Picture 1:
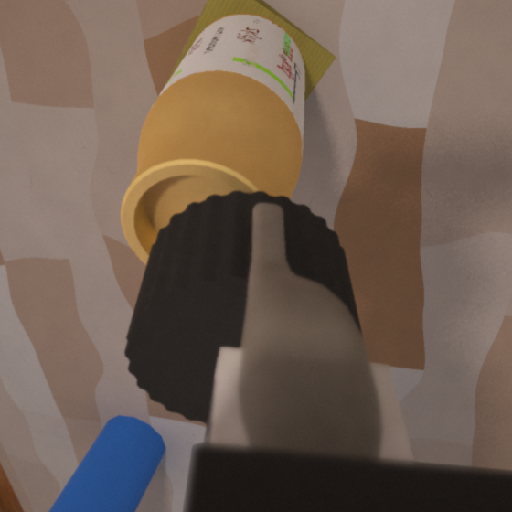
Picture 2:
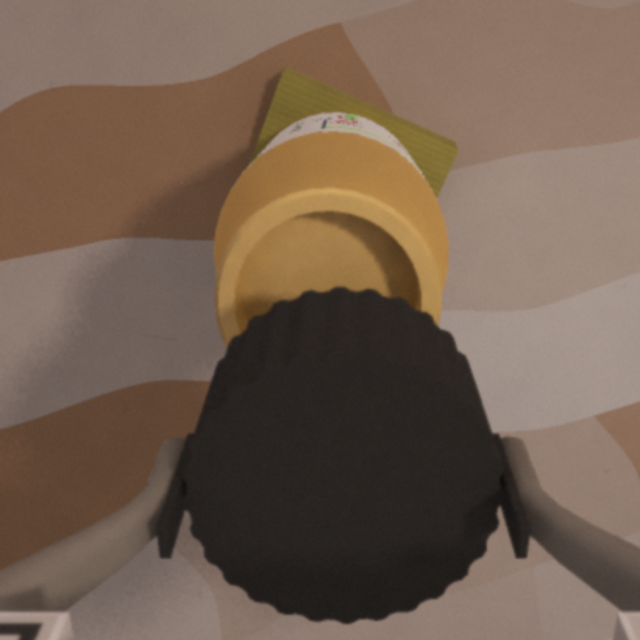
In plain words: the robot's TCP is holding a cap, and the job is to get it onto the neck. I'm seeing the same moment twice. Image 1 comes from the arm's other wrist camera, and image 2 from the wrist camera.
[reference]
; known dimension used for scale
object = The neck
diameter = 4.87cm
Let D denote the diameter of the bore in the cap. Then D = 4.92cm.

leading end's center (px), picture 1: [247, 273]
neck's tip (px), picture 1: [197, 231]
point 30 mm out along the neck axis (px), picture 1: [176, 299]
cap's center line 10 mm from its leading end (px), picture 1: [247, 299]
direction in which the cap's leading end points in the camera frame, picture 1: [0.01, -0.62, 0.78]
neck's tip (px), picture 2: [328, 305]
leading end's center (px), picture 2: [343, 414]
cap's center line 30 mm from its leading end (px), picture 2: [343, 498]
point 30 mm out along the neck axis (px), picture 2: [324, 351]
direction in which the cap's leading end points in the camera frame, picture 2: [0.00, -0.46, 0.89]
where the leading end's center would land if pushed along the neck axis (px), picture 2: [343, 381]
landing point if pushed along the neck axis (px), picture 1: [254, 233]

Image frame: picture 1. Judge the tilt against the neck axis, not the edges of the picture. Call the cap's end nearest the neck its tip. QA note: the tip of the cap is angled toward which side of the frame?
Left

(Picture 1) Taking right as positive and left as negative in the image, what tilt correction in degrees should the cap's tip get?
5°

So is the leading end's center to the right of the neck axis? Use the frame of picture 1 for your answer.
yes

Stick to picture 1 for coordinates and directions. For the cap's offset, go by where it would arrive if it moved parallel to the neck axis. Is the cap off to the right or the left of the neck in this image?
The right

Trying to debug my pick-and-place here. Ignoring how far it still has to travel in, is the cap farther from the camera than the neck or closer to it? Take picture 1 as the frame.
Closer

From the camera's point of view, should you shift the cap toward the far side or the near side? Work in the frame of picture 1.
The far side

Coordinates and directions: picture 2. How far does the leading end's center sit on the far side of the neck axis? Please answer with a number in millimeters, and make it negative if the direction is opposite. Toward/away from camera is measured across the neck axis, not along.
17.0

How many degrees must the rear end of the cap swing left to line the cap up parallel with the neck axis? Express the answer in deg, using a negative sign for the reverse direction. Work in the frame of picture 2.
0
